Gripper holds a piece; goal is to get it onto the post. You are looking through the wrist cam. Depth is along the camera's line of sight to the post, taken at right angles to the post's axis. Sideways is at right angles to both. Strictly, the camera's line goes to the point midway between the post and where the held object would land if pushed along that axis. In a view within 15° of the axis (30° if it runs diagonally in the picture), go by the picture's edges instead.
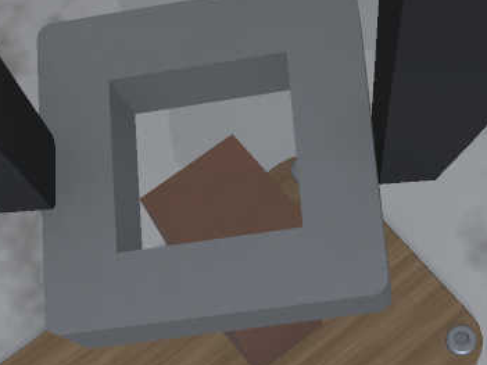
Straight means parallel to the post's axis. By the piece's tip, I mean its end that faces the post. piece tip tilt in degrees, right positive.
7.1

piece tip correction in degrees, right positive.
-7.1

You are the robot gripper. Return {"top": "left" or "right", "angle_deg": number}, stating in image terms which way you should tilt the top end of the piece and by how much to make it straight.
{"top": "right", "angle_deg": 7.1}

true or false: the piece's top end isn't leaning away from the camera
true

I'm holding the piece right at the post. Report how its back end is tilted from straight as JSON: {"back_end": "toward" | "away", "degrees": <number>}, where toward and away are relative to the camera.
{"back_end": "toward", "degrees": 4.4}

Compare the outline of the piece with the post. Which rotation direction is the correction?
Counterclockwise

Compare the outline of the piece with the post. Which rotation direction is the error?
Clockwise

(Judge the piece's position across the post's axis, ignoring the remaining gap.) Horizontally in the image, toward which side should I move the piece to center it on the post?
The left.

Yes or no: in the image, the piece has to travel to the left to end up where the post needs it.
Yes

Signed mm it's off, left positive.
-1.3 mm

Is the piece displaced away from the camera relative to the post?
No
